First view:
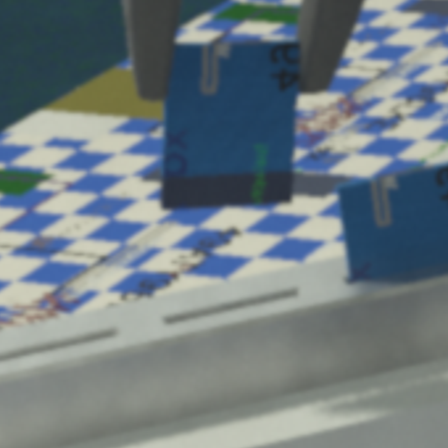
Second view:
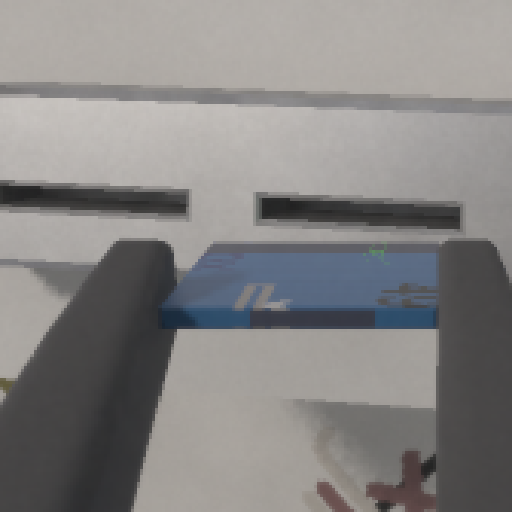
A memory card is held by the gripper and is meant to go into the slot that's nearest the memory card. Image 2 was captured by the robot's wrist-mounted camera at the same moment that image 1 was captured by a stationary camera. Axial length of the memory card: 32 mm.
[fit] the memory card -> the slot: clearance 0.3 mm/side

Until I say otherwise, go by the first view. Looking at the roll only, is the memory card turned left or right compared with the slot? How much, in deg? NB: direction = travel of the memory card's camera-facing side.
right, 1°
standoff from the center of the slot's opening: 21 mm

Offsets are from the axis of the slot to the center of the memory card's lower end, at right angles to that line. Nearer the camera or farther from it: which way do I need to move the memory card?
Farther from it.
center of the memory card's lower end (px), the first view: [226, 205]

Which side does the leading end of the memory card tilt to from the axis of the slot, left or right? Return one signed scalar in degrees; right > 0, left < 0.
-10
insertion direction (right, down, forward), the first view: [0.07, 0.95, 0.30]
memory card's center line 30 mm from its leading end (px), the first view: [233, 52]
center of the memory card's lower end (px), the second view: [326, 251]
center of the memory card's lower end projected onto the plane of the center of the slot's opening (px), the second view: [368, 228]
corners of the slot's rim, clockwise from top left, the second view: [259, 197], [459, 207], [458, 230], [259, 219]
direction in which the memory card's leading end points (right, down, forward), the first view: [-0.11, 0.95, 0.28]
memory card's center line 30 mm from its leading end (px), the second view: [300, 313]
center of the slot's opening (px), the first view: [233, 305]
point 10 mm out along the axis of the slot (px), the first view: [225, 256]
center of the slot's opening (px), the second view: [358, 213]
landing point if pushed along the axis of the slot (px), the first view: [241, 307]
